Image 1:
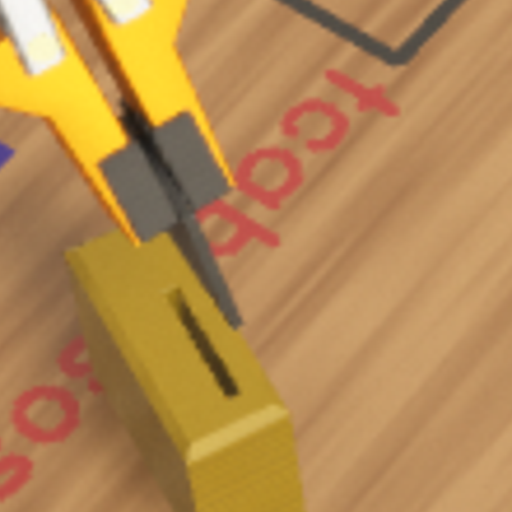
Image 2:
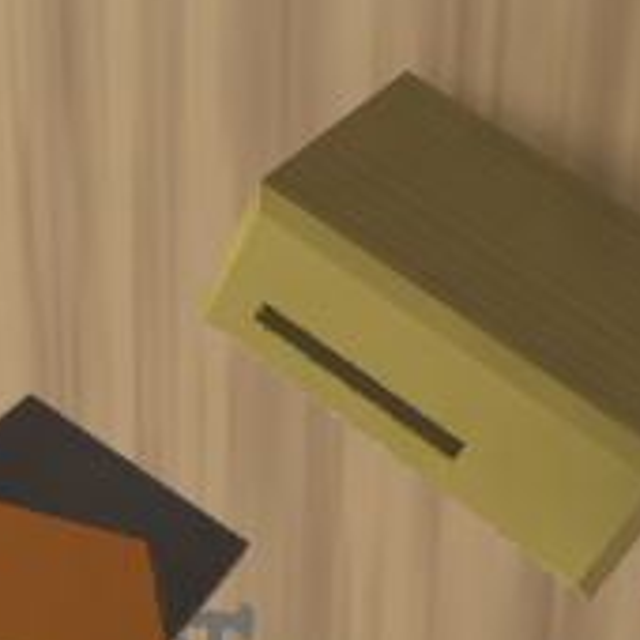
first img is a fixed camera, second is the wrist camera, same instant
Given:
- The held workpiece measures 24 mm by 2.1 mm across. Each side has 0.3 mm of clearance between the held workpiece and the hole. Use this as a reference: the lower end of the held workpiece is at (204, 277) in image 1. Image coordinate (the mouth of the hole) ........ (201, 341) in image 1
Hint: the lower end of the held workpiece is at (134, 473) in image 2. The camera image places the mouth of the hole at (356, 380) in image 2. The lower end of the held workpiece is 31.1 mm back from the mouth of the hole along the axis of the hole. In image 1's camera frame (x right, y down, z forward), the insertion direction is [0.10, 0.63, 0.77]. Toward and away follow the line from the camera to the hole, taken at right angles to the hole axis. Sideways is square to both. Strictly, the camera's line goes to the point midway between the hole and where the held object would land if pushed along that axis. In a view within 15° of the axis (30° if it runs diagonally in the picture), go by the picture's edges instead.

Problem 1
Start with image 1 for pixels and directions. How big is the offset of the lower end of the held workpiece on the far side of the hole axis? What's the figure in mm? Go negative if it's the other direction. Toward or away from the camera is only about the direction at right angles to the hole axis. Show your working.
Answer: Image 1: leading end at (204, 277), hole at (201, 341)
Image 2: leading end at (134, 473), hole at (356, 380)
Let g be the gap along the axis, d the offset away from image 1's camera, and s the offset to the right in image 1
s ≈ 2.4 mm
In image 1 it looks 10.0 mm out along the axis: 0.54 g + 0.84 d = 10.0
In image 2 it looks -8.4 mm across the axis (right is positive): 0.99 d - 0.12 s = -8.4
Solving: g = 31.3 mm, d = -8.2 mm
So: -8.2
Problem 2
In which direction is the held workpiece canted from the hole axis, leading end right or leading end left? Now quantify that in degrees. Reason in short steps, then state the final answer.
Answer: Leading end at (204, 277)
30 mm back along its center line: (157, 172)
If it were straight, that would be at (184, 169)
The difference has a component of 27.1 px left
At about 6.51 px/mm, that's 27.1 / 6.51 = 4.2 mm
Its rear end leans asin(4.2 / 30) = 8° that way, so its leading end points right
So: Right, 8°
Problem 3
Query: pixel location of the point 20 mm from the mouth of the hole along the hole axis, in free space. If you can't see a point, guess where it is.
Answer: (189, 276)
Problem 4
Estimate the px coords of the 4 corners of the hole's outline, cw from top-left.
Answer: (163, 292), (176, 285), (241, 392), (227, 398)
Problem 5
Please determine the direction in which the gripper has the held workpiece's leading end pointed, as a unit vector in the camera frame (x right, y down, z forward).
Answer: [0.23, 0.61, 0.76]
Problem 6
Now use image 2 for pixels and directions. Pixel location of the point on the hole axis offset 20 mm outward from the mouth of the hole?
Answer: (266, 474)
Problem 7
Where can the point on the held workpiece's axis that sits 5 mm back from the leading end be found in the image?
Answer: (109, 497)
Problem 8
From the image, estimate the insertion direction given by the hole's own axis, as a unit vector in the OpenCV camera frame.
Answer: [0.59, -0.32, 0.74]
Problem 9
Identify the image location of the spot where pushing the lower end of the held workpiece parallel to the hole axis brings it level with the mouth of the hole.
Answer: (288, 331)
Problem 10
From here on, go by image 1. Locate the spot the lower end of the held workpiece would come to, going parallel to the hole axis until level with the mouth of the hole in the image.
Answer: (223, 379)
